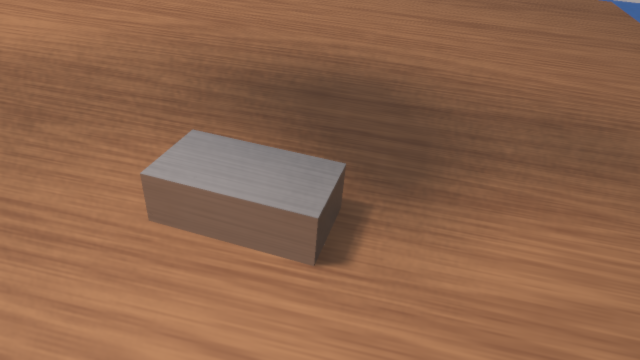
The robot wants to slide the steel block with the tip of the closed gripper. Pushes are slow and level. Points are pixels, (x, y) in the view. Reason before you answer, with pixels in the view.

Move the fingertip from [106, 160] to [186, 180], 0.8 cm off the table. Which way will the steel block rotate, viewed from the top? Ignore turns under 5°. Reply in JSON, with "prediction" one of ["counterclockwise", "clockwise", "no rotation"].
Center of mass: [248, 191]
The line of the push goes through the center of mass.
That leaves almost no lever to turn it.
Answer: {"prediction": "no rotation"}
